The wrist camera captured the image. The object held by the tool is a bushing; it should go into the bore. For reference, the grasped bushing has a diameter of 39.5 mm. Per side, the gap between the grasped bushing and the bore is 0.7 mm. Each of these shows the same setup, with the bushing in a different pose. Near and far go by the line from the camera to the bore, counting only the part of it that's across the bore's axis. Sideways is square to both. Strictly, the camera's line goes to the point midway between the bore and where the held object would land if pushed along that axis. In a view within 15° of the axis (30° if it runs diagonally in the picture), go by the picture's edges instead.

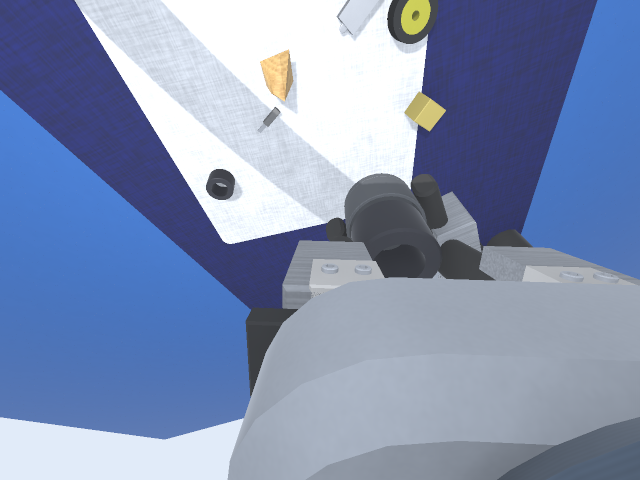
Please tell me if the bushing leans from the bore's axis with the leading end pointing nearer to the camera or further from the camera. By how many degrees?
0°
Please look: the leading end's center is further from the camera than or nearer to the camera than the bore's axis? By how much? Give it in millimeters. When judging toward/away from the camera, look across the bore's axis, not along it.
0 mm

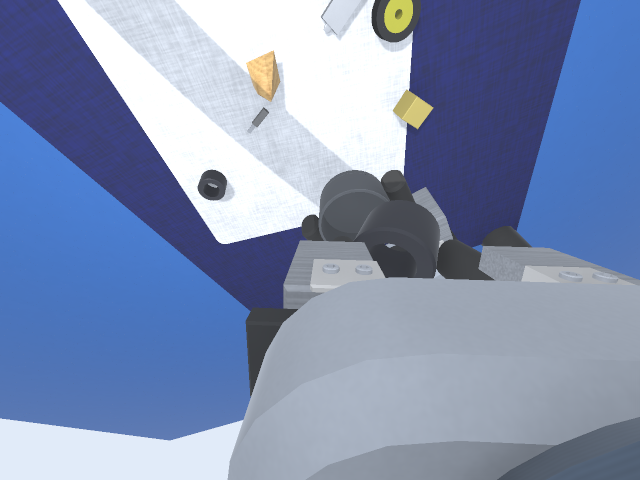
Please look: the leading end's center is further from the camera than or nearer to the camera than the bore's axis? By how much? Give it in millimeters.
Further, 8 mm

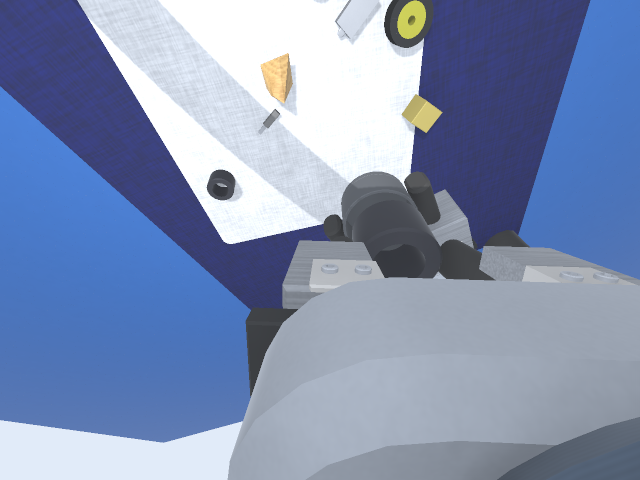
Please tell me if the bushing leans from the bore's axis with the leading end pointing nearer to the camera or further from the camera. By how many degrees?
Further, 1°

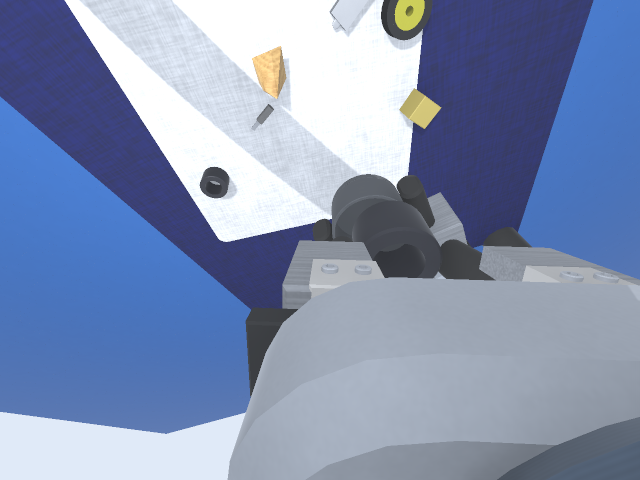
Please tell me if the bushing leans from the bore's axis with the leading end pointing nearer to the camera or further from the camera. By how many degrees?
Further, 3°
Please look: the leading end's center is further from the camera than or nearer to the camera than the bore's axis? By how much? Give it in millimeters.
Further, 3 mm

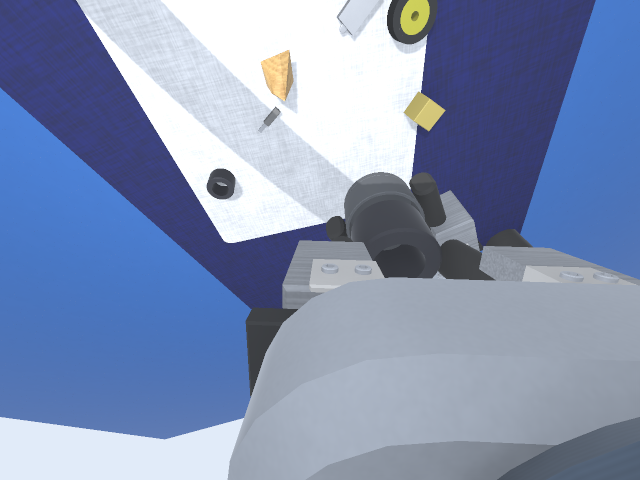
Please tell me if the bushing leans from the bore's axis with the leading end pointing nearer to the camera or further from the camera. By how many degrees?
0°
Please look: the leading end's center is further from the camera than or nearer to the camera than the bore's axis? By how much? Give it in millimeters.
0 mm

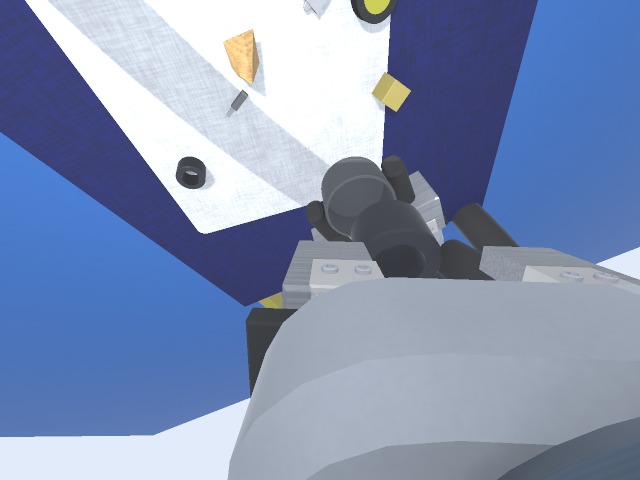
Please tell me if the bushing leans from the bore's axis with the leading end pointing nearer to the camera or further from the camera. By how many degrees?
Further, 6°
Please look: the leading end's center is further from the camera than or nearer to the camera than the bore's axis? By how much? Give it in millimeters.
Further, 6 mm

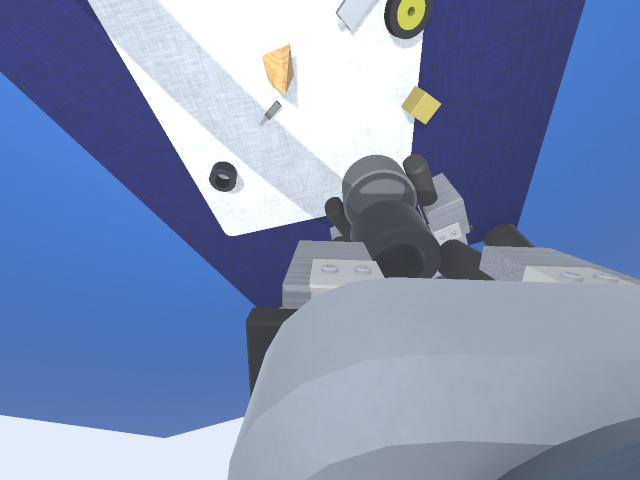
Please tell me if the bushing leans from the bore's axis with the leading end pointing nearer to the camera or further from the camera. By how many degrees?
0°
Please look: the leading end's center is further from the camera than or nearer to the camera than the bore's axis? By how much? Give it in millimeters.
Further, 6 mm
